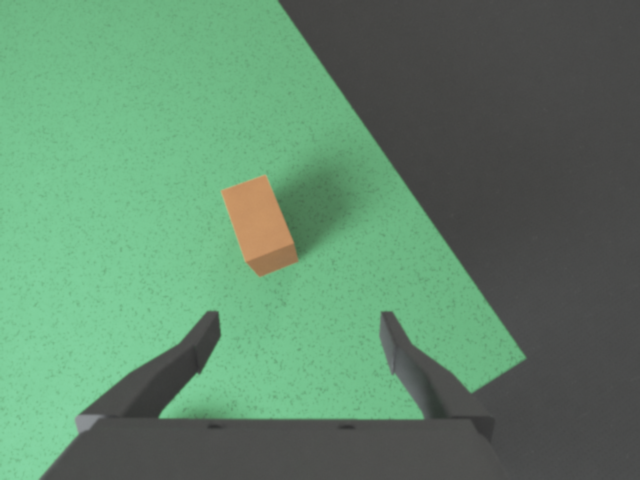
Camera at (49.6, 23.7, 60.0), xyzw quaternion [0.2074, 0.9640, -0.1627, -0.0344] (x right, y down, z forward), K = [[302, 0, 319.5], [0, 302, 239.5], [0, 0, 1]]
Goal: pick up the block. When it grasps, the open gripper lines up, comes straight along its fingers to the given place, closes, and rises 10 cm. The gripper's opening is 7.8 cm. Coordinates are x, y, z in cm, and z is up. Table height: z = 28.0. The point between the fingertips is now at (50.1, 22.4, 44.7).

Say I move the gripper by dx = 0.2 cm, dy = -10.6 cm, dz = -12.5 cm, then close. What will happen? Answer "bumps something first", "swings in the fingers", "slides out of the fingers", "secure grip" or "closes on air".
secure grip

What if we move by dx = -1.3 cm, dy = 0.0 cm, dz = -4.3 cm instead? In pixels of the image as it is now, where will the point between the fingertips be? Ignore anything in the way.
(322, 319)

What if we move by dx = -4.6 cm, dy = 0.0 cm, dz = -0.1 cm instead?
(382, 284)

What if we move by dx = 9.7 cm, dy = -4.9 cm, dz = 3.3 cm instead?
(20, 306)

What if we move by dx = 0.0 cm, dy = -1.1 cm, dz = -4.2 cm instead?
(297, 311)
